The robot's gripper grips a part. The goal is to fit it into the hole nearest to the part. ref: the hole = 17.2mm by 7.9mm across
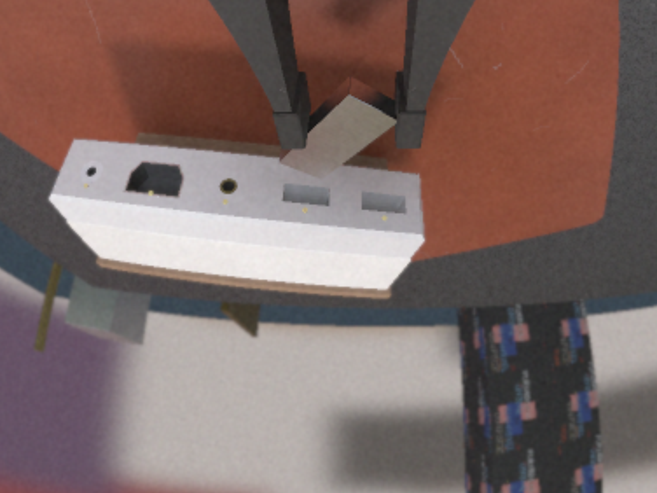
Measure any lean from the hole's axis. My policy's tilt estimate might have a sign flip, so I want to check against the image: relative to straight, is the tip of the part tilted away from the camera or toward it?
The tip is tilted away from the camera.

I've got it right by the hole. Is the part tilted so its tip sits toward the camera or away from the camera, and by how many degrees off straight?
Tip away from the camera, 2°

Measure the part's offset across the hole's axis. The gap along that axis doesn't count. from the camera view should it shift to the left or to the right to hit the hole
to the right

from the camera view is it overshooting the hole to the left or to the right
to the left

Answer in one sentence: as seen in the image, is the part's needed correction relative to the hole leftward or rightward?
Its needed correction is rightward.

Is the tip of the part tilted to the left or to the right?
The tip is tilted to the left.

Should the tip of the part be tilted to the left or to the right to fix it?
The tip should be tilted to the right.
